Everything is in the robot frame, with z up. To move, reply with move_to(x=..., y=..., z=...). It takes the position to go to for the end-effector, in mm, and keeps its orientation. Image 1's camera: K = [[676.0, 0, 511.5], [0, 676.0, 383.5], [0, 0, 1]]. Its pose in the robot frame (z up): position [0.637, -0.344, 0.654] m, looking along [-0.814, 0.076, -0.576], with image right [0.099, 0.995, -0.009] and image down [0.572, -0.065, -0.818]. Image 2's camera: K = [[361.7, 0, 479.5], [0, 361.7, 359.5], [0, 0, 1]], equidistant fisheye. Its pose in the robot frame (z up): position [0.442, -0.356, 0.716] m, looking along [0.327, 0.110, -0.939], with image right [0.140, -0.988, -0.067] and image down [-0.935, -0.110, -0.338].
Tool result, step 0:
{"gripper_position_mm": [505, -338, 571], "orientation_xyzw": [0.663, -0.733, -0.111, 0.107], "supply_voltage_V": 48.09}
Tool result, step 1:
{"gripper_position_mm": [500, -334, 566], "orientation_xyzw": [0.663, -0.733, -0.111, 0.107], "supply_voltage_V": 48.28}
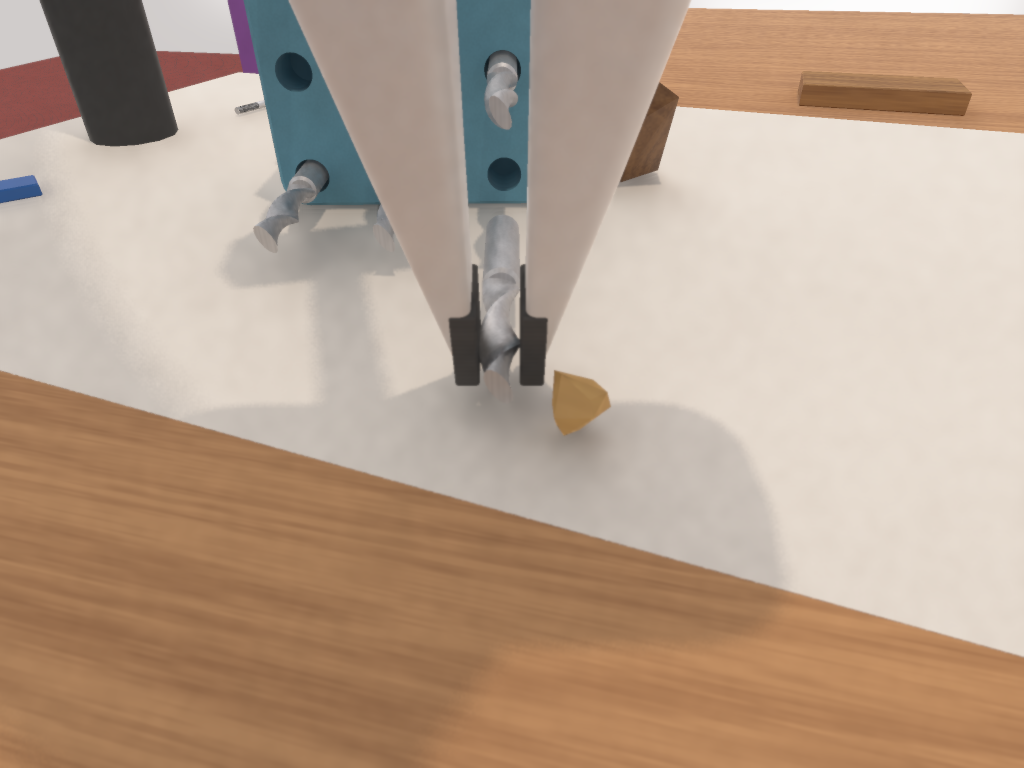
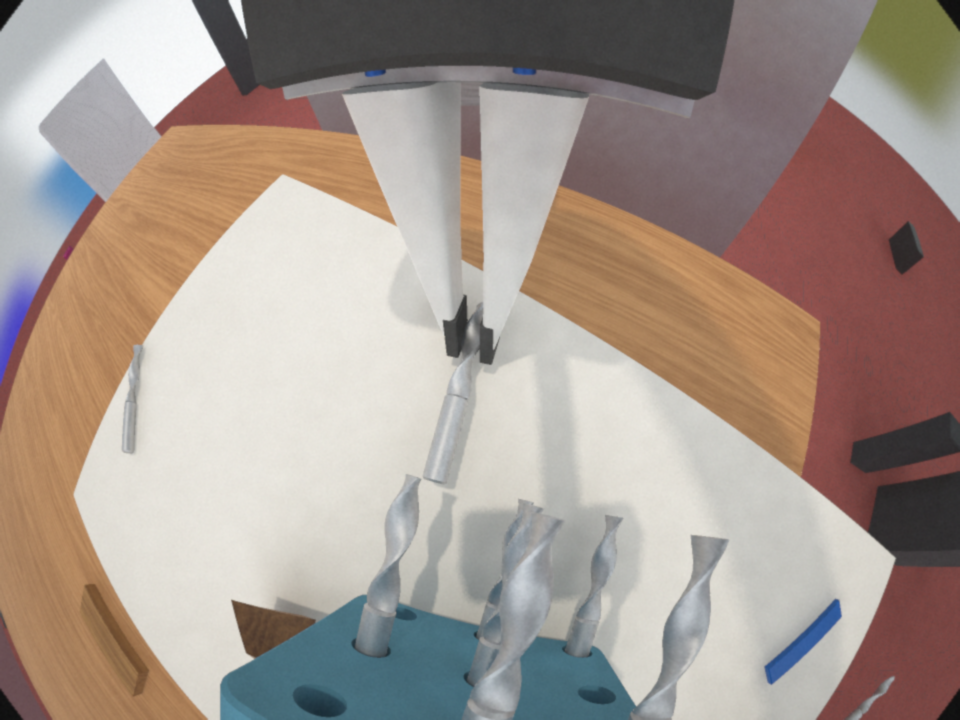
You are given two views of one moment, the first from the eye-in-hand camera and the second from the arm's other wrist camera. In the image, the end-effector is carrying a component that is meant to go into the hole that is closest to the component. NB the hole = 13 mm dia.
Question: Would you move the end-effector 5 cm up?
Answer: move_to(x=500, y=-334, z=616)
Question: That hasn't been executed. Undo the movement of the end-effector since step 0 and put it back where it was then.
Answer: move_to(x=505, y=-338, z=571)
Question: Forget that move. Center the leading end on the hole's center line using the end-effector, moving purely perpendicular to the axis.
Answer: move_to(x=500, y=-334, z=564)
